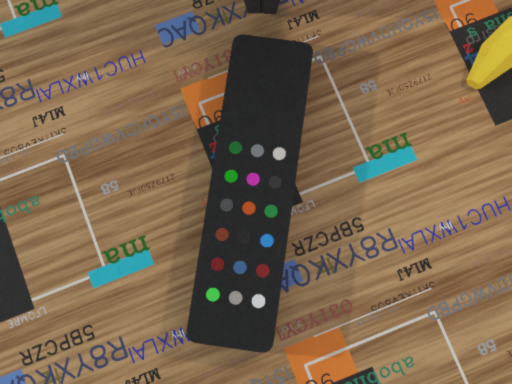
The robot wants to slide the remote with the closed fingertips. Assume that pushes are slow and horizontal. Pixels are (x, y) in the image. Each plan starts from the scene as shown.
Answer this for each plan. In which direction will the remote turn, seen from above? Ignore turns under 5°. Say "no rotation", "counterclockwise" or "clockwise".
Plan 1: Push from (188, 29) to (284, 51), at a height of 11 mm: clockwise
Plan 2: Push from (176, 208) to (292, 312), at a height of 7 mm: counterclockwise
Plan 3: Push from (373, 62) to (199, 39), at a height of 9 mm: counterclockwise
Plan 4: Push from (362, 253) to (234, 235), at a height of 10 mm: clockwise
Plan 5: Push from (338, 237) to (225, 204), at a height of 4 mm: clockwise
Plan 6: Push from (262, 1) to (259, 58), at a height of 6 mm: no rotation
